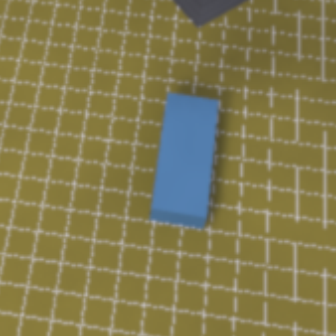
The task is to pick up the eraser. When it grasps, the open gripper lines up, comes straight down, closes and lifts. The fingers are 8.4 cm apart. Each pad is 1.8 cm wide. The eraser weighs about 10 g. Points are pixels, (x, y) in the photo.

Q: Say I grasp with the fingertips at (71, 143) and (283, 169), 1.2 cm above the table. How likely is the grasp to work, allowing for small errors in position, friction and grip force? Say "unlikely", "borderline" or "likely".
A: borderline
